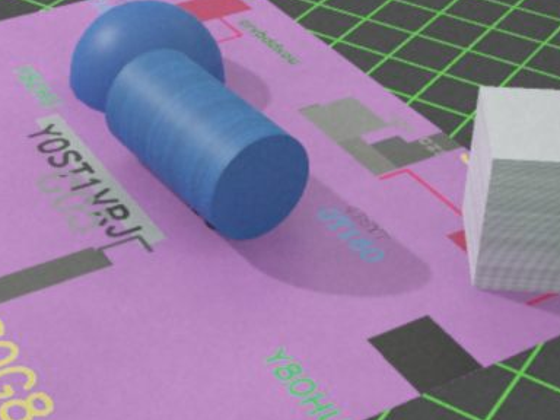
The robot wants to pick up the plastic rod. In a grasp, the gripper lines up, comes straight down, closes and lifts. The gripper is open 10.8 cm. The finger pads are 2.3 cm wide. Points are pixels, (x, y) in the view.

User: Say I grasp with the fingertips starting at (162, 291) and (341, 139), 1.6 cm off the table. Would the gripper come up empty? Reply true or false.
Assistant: true
